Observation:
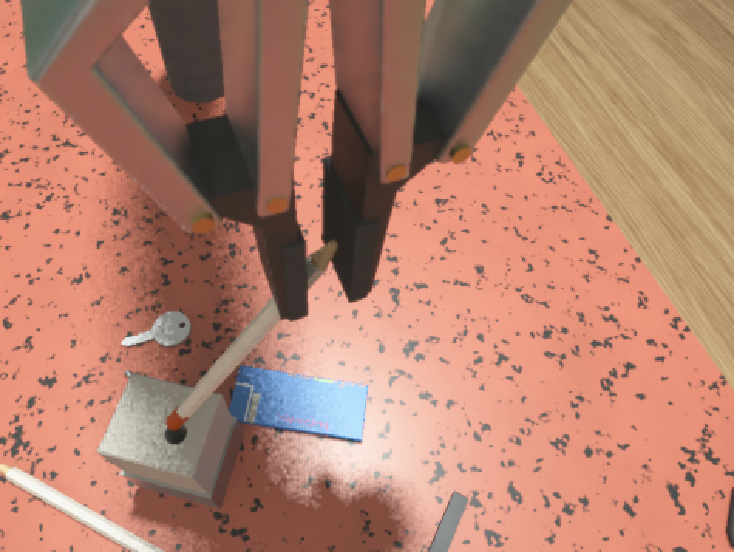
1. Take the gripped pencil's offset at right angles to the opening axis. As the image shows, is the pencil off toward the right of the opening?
No
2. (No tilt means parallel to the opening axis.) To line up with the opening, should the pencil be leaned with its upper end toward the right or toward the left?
Its upper end should be leaned toward the left.
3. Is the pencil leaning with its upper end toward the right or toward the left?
Its upper end is leaning toward the right.
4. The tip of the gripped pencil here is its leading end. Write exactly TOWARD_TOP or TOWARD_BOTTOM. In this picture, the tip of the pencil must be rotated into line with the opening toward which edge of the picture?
TOWARD_TOP
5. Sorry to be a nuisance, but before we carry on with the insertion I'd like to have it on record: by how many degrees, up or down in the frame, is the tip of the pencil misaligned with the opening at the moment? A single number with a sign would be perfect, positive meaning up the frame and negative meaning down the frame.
-9°
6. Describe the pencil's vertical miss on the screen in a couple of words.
Too far up
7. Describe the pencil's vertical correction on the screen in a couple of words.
Move it down
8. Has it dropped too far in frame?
No
